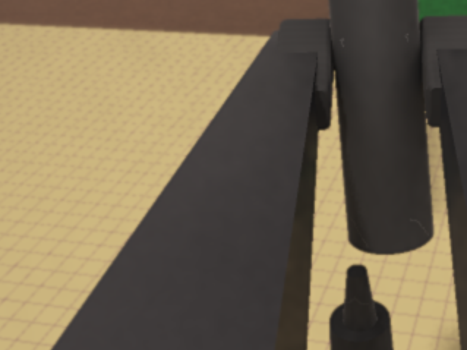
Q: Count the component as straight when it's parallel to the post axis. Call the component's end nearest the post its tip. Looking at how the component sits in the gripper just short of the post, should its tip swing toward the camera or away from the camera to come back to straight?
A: Its tip should swing 12° away from the camera.

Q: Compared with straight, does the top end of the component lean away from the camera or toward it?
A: away

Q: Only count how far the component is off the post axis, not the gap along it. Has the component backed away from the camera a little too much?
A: Yes

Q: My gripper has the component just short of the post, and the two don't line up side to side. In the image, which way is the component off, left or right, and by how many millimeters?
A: Right, 5.4 mm
